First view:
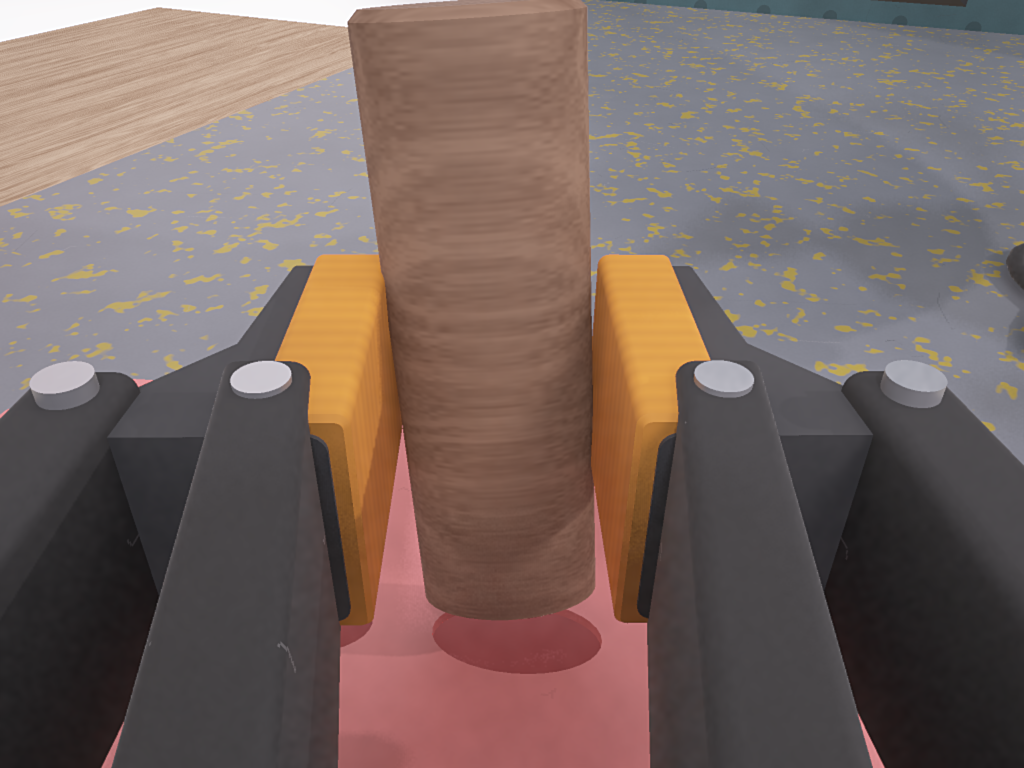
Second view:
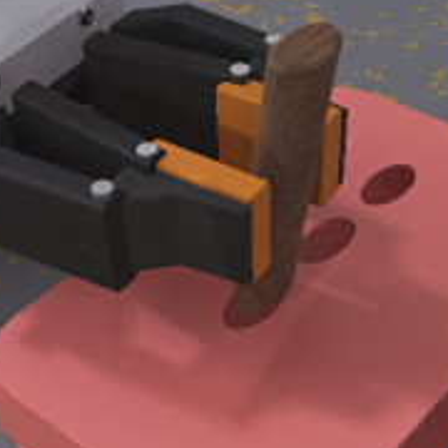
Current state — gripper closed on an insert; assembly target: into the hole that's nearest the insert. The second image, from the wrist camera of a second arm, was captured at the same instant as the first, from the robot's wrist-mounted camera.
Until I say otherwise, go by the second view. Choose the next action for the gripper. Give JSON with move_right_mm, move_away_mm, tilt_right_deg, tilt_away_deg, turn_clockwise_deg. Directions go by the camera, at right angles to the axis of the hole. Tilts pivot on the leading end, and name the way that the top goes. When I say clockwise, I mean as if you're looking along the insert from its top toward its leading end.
{"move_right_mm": -2.2, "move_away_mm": 0.6, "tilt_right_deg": -7, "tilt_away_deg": 0, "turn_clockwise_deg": 6}
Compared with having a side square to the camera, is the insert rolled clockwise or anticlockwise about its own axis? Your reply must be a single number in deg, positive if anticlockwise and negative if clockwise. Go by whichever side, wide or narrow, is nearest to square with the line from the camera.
-26
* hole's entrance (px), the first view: (516, 634)
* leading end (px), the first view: (510, 593)
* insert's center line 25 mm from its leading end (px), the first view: (497, 421)
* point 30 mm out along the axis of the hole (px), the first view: (520, 449)
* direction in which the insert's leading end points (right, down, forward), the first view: [0.06, 0.89, 0.46]
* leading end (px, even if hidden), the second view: (264, 288)
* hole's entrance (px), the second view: (255, 302)
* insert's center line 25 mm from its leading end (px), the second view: (277, 211)
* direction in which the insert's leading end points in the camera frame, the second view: [-0.07, 0.68, 0.73]
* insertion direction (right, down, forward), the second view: [0.06, 0.68, 0.73]
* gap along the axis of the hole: 5 mm
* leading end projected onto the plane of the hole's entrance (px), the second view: (264, 303)
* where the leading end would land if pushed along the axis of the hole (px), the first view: (510, 621)
